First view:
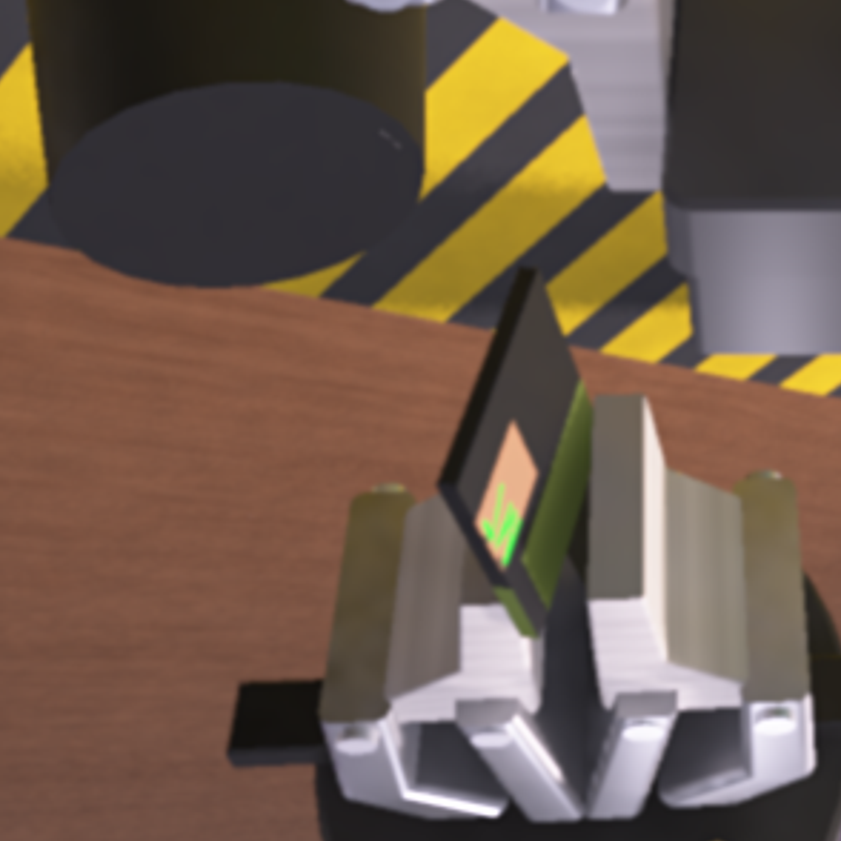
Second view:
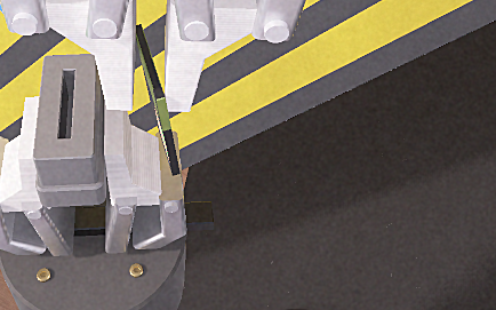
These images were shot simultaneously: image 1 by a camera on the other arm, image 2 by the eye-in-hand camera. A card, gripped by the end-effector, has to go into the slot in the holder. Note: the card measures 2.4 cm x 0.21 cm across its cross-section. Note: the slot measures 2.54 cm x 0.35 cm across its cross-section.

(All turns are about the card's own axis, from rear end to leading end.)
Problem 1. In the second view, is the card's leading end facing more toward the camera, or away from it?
Away
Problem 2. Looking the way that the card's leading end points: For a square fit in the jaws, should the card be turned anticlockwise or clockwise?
Clockwise
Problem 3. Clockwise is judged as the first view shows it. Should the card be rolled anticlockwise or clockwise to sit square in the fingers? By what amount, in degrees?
15 deg anticlockwise
